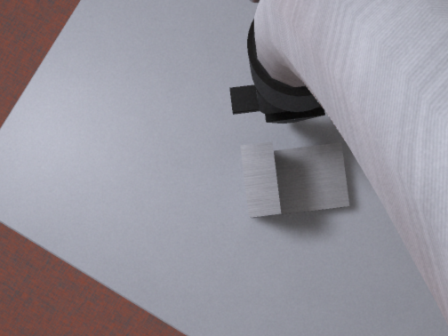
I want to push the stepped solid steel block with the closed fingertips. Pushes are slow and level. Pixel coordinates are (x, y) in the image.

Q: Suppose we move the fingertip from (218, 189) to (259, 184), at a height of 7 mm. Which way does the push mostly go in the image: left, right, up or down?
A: right

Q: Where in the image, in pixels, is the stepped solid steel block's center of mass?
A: (279, 181)

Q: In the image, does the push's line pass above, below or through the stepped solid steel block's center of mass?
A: Through it

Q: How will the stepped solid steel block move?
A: It slides along with almost no turn.
